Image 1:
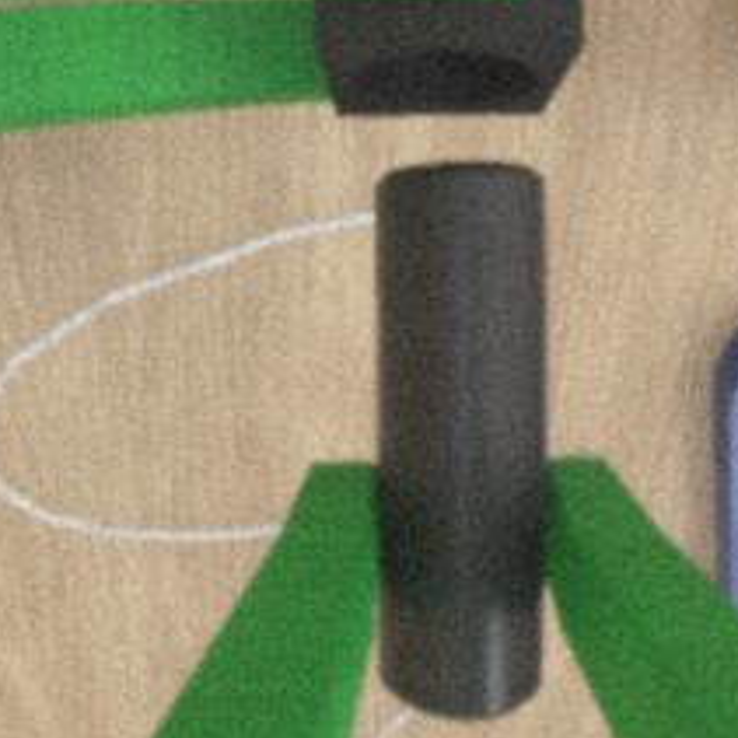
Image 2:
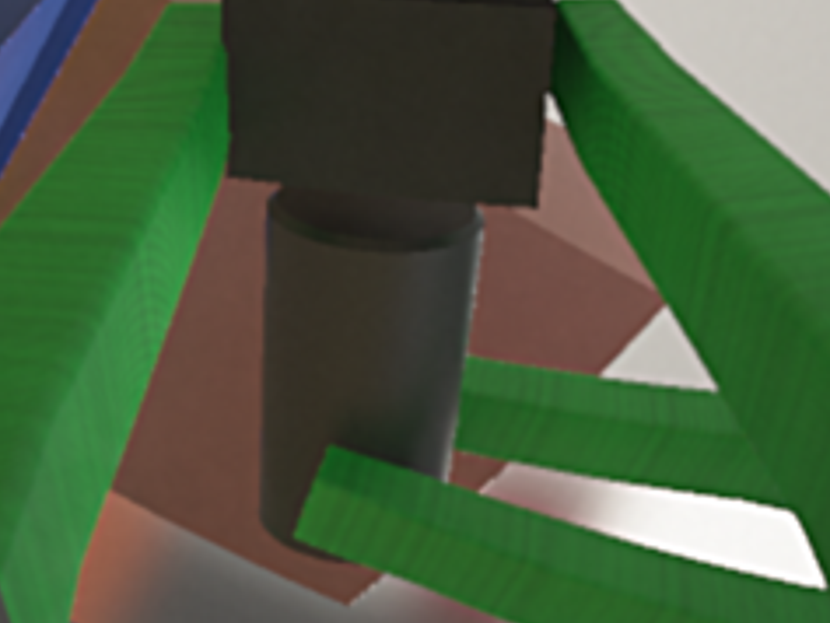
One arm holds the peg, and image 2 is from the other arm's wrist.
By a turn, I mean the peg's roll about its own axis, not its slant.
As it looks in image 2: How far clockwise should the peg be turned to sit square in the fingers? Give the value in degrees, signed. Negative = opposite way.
+5
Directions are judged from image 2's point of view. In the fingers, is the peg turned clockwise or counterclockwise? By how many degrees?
counterclockwise, 5°
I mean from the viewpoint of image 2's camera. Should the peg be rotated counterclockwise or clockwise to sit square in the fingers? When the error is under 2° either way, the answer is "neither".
clockwise
